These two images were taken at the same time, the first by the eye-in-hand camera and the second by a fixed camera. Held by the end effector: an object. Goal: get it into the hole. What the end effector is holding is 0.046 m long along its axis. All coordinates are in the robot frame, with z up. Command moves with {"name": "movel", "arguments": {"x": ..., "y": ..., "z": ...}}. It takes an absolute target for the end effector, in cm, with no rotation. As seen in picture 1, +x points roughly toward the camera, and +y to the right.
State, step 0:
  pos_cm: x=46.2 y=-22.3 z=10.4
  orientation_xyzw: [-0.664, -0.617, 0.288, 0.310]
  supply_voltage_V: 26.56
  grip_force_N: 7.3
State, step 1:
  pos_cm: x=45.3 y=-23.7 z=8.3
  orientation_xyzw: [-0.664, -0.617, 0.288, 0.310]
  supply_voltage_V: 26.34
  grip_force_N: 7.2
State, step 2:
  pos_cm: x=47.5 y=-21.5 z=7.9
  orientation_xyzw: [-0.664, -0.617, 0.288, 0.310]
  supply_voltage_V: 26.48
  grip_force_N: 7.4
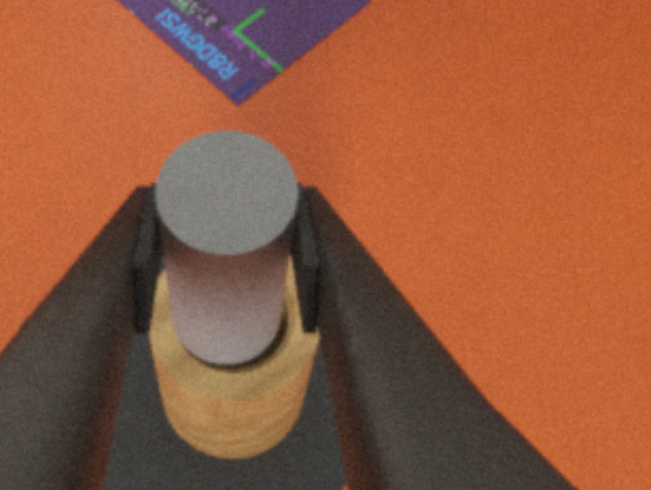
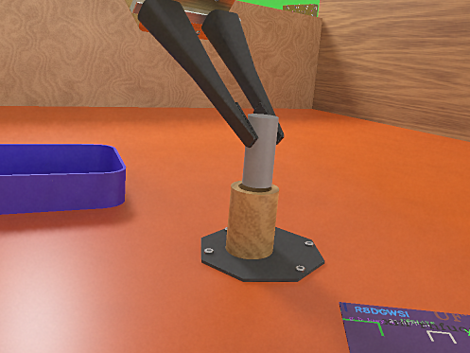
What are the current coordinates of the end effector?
x=47.5 y=-21.5 z=7.9
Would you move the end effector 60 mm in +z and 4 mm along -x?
{"name": "movel", "arguments": {"x": 47.1, "y": -21.5, "z": 13.9}}
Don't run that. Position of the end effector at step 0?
x=46.2 y=-22.3 z=10.4
